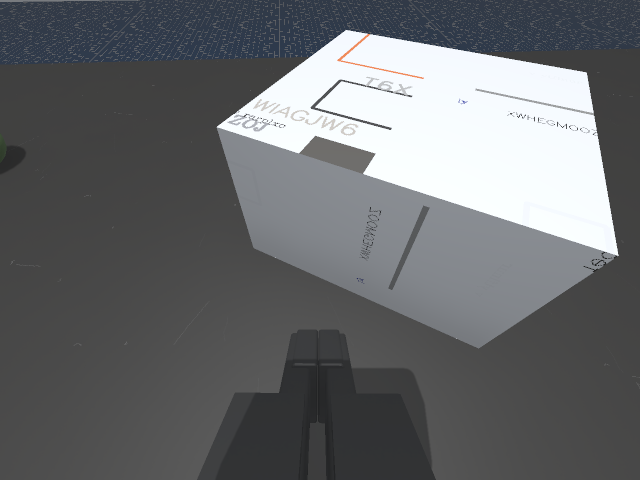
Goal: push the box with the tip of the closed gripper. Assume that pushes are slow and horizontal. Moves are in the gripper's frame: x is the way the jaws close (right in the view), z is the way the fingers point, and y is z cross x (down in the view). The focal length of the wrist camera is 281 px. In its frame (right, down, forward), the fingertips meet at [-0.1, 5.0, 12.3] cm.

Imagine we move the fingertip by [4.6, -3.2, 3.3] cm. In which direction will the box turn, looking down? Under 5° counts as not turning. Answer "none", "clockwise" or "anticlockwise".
anticlockwise

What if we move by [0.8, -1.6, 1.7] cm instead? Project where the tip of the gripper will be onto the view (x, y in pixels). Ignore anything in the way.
[335, 303]

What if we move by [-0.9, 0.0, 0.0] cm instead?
[296, 354]
